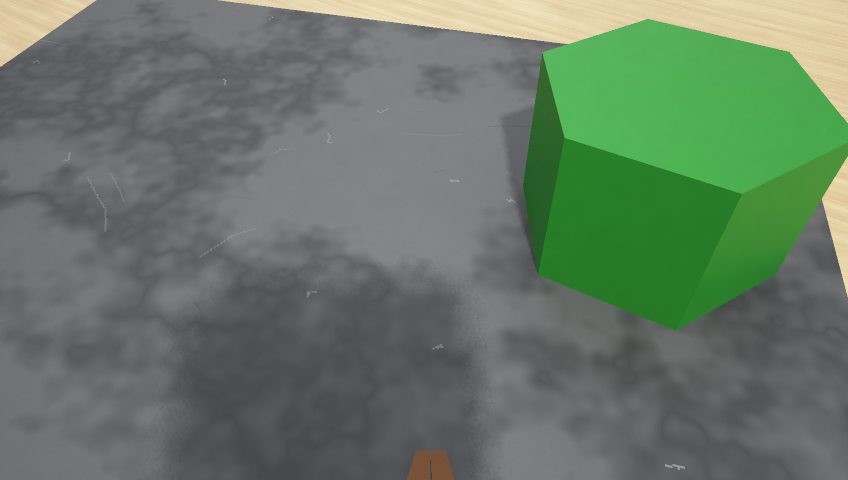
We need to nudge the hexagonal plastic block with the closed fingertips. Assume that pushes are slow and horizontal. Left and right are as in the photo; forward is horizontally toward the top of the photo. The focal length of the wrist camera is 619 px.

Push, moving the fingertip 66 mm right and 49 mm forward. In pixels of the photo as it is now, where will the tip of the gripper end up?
[705, 265]

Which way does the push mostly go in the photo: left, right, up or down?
right

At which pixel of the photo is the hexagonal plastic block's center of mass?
[661, 165]

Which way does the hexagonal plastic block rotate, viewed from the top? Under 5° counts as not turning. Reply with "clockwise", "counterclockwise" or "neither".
counterclockwise

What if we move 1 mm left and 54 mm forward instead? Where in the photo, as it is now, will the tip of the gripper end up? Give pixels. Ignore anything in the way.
[426, 251]

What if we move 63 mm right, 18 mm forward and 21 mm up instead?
[783, 317]

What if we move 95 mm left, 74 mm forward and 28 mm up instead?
[21, 108]

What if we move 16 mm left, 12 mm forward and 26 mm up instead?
[335, 327]

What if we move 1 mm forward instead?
[430, 459]
